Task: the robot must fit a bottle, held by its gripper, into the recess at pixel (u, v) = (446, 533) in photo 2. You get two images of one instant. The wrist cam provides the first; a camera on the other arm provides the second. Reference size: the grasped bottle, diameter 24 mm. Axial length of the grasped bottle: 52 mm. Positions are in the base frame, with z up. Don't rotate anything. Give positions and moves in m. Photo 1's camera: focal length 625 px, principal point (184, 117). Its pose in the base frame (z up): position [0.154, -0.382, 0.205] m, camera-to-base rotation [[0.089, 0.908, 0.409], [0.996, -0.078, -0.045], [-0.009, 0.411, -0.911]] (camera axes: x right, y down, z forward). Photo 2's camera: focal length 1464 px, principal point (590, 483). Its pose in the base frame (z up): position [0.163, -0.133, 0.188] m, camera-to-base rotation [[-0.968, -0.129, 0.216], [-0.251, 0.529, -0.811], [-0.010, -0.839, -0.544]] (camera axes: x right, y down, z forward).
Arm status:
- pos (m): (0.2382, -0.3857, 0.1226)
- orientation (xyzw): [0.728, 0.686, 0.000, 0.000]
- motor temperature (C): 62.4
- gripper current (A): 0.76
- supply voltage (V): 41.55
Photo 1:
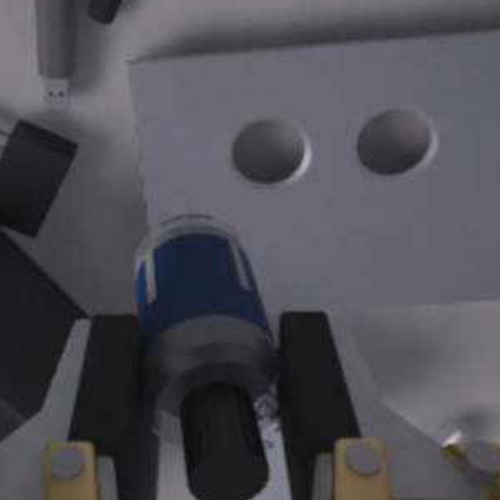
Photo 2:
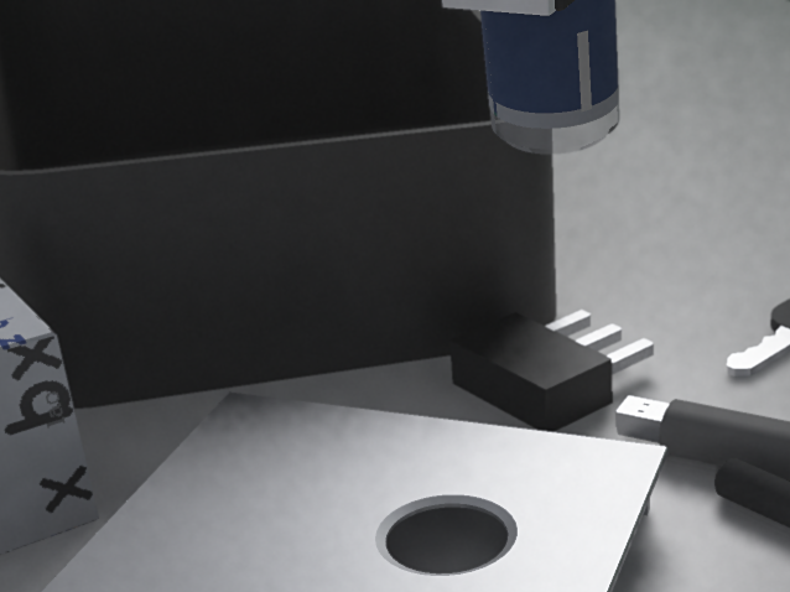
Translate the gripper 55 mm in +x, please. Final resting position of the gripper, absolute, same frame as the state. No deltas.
(0.2932, -0.3857, 0.1226)
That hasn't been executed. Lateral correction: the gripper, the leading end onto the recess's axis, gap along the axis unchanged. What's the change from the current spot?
(0.0180, 0.0254, 0.0000)
